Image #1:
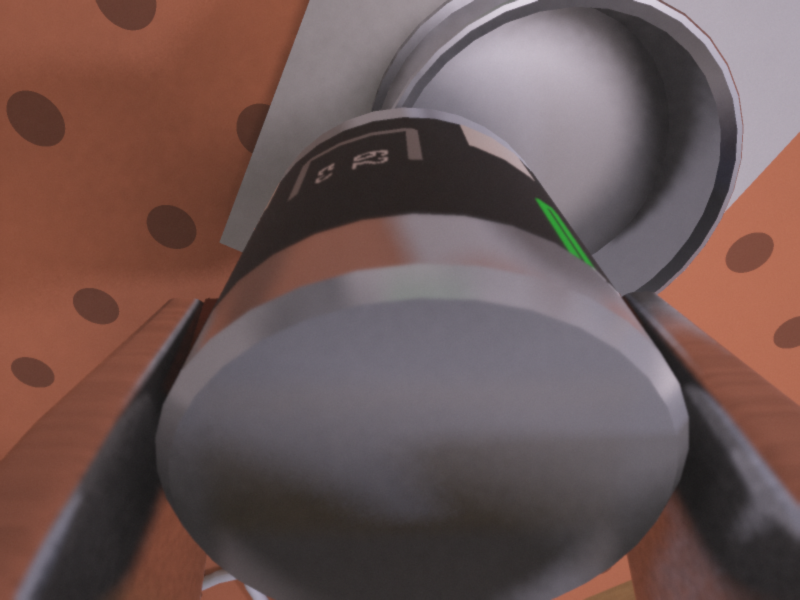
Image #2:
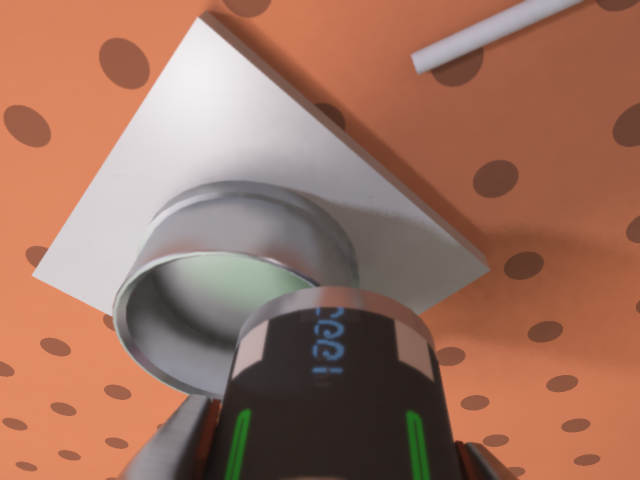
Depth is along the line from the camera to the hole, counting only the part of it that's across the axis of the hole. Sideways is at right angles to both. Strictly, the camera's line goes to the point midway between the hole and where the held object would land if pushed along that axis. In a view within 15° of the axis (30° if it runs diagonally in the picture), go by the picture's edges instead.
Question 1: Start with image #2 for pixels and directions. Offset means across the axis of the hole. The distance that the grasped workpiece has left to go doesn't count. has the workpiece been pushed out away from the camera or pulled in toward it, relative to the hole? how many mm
pulled in toward the camera, 6.6 mm
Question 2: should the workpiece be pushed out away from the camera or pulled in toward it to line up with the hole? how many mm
pushed out away from the camera, 6.6 mm
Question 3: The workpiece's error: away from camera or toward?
Toward the camera.
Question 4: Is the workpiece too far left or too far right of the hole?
right
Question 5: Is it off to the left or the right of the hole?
right
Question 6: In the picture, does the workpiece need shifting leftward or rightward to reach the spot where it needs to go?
It needs shifting leftward.
